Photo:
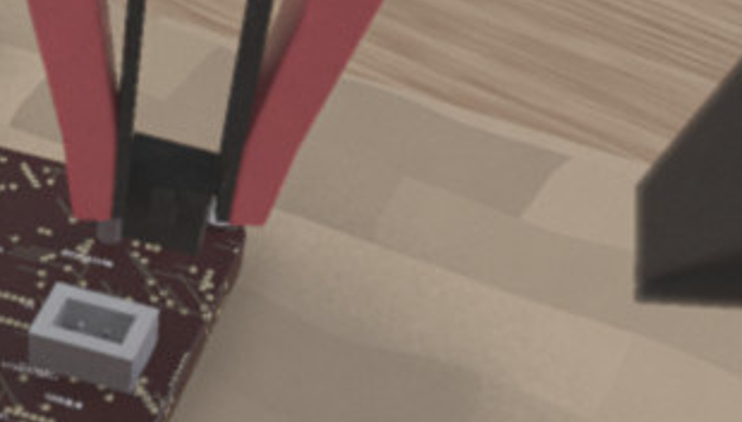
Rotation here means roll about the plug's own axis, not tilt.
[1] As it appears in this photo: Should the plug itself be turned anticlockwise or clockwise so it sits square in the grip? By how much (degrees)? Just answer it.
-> anticlockwise, 15°
